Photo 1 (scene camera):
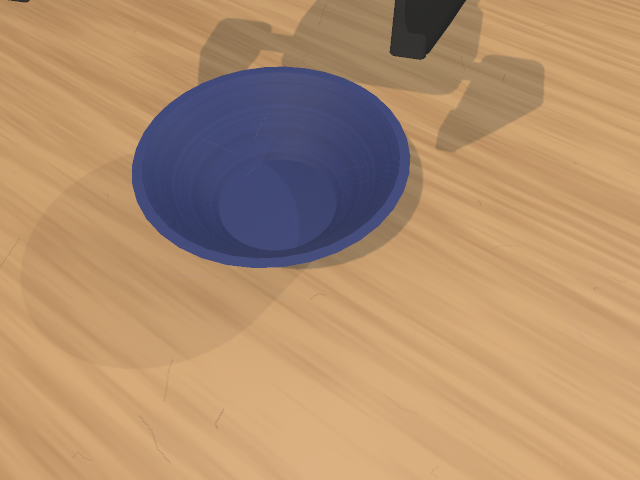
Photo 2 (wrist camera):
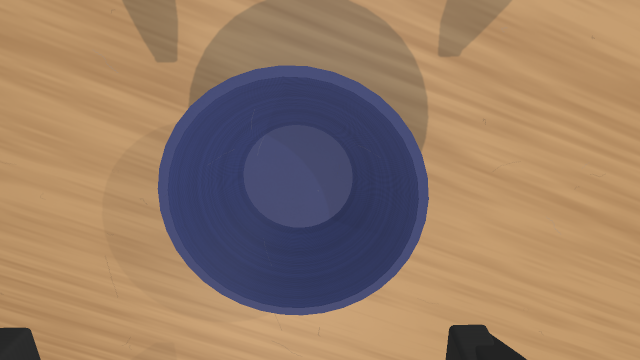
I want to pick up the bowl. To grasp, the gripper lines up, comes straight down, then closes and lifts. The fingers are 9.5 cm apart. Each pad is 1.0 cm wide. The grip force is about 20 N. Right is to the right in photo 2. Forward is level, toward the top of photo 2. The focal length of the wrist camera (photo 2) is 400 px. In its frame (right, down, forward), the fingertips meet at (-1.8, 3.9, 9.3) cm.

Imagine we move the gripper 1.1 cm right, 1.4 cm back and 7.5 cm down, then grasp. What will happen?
It's held firmly, and lifts cleanly.

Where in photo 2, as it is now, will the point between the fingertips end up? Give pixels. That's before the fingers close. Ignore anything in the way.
(303, 242)

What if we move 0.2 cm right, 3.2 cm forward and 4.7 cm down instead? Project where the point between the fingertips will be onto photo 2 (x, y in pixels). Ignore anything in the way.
(268, 157)

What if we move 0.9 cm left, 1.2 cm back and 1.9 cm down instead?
(225, 330)

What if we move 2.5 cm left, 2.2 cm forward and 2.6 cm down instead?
(162, 213)

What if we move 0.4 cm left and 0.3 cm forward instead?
(224, 338)

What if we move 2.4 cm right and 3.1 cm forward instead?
(346, 230)

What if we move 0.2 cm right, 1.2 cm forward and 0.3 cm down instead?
(249, 297)
